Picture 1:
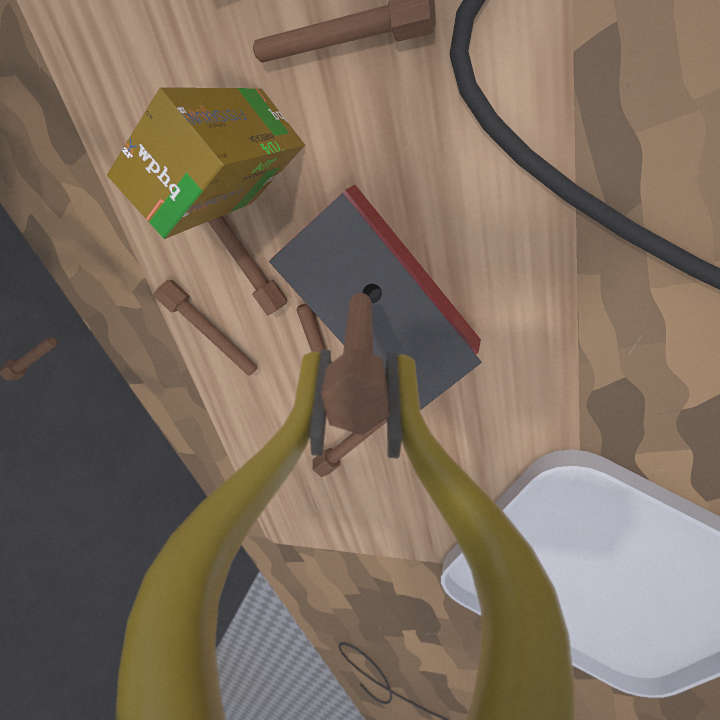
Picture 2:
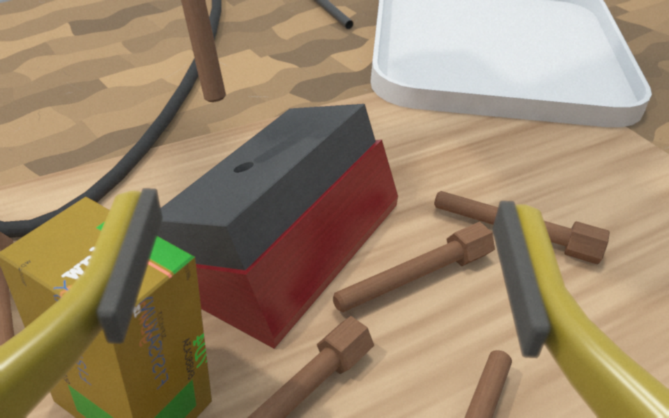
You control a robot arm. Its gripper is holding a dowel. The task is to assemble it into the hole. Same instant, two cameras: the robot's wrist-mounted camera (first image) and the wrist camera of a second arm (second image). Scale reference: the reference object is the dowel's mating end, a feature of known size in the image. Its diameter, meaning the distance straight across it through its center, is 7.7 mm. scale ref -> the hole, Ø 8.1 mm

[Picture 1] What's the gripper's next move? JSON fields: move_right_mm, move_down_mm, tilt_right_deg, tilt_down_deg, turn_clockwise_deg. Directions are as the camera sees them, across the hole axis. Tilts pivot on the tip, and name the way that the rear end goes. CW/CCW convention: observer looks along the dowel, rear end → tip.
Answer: {"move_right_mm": 4.6, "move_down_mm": 0.3, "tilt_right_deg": 0, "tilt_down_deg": -9, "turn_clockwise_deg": 0}
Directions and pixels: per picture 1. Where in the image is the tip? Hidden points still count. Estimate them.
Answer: (360,302)
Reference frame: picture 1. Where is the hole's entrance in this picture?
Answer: (372,293)
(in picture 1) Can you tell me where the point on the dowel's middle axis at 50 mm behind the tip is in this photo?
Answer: (357,363)
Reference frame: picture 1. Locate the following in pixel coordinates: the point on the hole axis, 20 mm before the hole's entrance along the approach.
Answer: (373,300)
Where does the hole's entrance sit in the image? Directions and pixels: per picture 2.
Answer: (243,167)
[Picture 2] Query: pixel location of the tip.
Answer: (215,99)
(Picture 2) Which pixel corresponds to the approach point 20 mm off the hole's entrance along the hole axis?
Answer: (223,118)
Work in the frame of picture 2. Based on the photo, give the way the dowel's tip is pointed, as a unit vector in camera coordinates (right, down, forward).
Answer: [0.14, 0.89, 0.43]
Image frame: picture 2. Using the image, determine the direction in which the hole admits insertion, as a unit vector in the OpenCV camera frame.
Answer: [0.29, 0.84, 0.45]
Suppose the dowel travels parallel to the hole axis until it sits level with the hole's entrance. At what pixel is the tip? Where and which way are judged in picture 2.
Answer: (244,171)
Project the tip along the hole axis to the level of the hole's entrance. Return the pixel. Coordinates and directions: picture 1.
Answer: (360,292)
